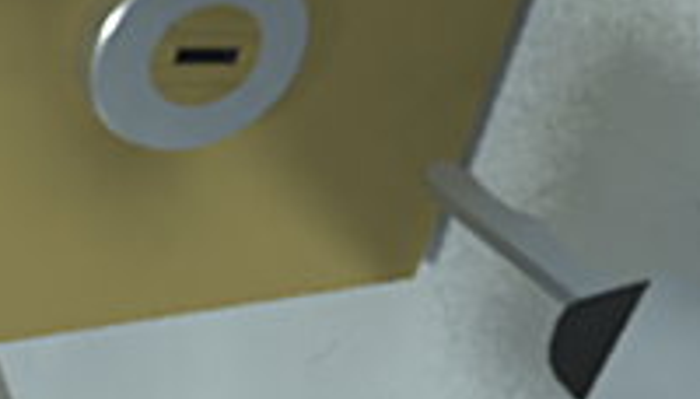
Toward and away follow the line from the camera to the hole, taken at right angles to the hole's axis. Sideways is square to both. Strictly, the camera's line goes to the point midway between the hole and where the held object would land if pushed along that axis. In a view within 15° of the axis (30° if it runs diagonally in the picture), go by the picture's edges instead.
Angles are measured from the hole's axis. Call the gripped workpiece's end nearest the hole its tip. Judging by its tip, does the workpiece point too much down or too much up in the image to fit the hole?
down
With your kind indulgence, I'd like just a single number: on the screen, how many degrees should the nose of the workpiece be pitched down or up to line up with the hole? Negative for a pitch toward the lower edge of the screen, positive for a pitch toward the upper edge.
+2.5°
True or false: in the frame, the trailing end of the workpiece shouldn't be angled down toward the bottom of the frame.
False
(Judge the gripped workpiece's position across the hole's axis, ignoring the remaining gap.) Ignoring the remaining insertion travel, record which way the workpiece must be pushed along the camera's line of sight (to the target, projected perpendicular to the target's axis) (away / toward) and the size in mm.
Toward, 12 mm
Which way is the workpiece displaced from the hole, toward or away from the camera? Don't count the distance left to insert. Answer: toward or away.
away
